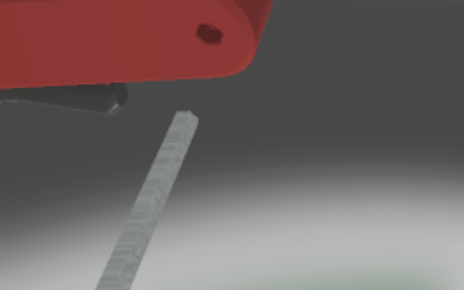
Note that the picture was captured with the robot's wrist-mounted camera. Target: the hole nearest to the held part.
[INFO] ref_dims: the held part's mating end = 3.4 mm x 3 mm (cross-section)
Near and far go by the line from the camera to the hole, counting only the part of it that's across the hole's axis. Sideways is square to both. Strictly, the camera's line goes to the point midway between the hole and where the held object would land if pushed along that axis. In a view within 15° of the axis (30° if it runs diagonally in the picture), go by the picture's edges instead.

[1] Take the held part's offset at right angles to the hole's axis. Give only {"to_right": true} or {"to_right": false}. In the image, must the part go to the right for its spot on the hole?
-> {"to_right": false}

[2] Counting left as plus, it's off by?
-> -2 mm

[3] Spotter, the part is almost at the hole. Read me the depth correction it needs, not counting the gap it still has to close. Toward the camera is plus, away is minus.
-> +2 mm

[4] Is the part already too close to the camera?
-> No

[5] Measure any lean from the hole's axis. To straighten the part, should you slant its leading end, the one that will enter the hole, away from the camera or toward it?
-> toward

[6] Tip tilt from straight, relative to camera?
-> 5° away from the camera.

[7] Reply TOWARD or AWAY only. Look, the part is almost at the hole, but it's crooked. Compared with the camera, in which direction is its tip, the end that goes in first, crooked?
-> AWAY
